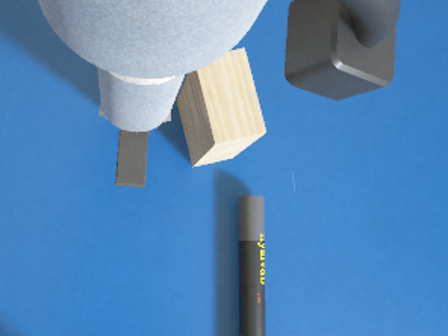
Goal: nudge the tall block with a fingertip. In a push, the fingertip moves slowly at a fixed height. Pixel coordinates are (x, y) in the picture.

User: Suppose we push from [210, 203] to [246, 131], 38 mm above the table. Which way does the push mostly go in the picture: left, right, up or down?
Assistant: up

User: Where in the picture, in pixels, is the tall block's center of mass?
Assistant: [215, 114]

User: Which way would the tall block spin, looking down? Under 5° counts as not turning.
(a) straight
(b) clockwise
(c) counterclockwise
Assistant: c
